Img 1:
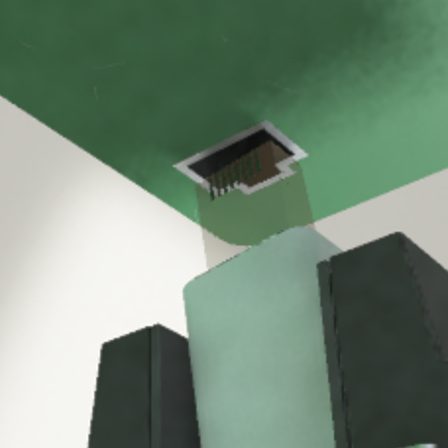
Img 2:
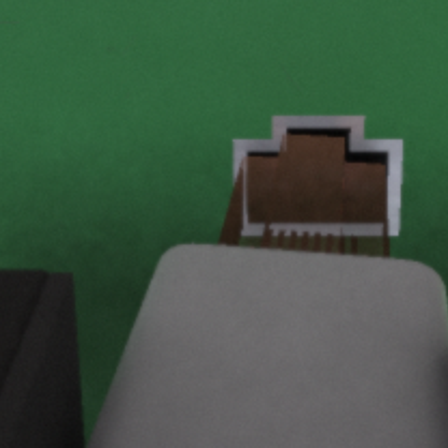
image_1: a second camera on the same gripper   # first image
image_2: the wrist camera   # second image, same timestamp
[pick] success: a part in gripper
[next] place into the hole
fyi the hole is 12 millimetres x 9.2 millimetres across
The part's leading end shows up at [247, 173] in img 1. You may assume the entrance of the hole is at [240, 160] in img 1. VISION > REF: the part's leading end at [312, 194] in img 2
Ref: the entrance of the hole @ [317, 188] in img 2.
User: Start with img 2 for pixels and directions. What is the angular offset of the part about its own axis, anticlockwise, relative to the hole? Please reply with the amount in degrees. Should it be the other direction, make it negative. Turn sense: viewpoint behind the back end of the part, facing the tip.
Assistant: 0

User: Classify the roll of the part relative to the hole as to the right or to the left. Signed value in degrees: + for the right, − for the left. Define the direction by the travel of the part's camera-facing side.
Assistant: 0

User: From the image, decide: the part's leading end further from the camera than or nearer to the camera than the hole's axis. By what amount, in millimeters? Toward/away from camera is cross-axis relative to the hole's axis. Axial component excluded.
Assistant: 1 mm nearer

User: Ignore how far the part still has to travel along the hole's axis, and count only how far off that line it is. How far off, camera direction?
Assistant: 1 mm too close to the camera.
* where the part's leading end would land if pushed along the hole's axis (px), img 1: [246, 161]
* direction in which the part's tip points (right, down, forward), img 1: [-0.08, -0.82, 0.57]
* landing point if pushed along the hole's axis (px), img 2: [311, 181]
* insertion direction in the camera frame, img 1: [0.00, -0.87, 0.50]
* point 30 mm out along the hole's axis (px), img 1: [253, 382]
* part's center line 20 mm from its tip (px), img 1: [272, 309]

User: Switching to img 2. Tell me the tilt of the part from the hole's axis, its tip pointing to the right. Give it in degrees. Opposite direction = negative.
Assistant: 7

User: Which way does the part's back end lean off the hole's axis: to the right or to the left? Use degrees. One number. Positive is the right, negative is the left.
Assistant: -7

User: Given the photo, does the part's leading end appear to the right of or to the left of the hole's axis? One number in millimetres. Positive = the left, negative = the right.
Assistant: 0
